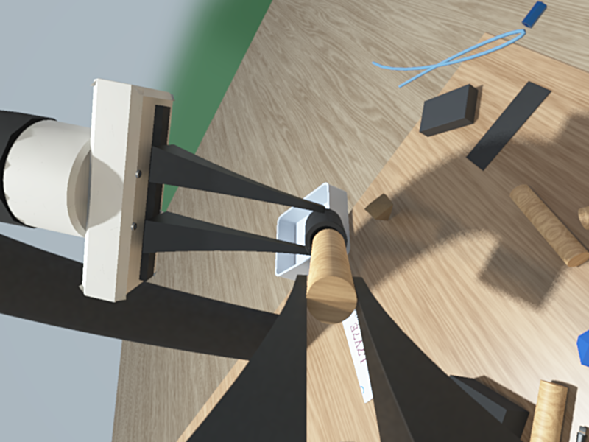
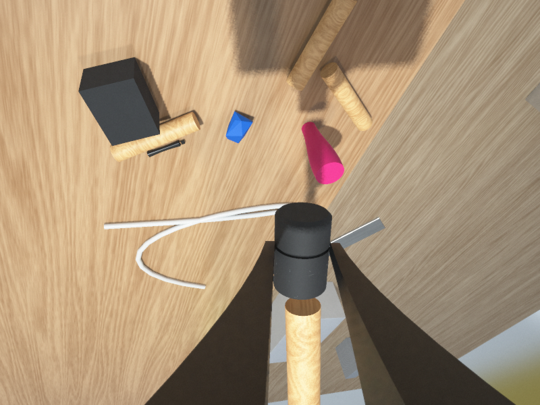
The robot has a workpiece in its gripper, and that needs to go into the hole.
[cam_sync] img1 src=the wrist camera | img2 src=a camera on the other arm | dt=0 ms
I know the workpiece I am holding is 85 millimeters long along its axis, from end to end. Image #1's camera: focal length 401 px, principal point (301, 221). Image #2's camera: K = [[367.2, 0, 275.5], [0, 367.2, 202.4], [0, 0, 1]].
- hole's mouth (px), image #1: (325, 241)
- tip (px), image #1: (328, 244)
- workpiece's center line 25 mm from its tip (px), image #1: (329, 256)
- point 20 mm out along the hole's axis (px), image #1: (327, 252)
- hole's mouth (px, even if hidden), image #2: (299, 284)
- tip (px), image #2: (302, 305)
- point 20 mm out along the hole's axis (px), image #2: (298, 317)
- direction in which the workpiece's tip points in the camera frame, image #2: [-0.03, -0.94, -0.33]
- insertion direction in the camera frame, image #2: [0.02, -0.93, -0.37]
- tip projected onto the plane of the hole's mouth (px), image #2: (304, 283)
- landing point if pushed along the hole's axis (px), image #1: (327, 238)

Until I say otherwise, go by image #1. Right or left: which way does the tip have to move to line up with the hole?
left

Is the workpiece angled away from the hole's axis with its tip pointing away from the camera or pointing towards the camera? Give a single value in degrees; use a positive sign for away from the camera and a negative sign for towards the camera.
4

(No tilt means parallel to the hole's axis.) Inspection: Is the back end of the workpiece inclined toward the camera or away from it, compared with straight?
The back end is inclined 4° toward the camera.

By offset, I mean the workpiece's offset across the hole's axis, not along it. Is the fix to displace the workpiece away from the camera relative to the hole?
Yes

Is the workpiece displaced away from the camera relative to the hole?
No

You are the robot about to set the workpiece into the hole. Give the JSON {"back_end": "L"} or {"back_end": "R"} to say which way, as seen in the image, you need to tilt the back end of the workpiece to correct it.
{"back_end": "R"}

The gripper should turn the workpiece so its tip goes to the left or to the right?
So the tip goes to the left.
